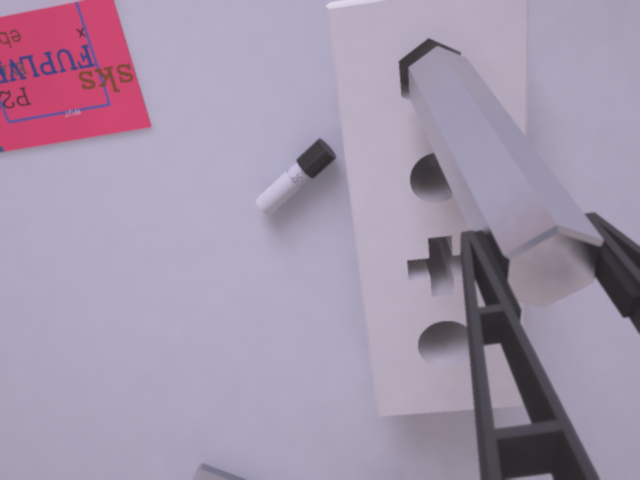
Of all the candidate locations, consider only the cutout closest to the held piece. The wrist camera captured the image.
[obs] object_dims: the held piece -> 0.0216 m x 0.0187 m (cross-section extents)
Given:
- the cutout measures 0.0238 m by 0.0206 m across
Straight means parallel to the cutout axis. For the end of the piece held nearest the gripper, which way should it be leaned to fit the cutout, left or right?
left

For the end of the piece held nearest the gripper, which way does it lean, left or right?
right

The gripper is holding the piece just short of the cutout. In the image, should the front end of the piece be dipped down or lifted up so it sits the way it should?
down

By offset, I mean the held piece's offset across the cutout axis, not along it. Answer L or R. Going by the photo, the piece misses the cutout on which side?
R
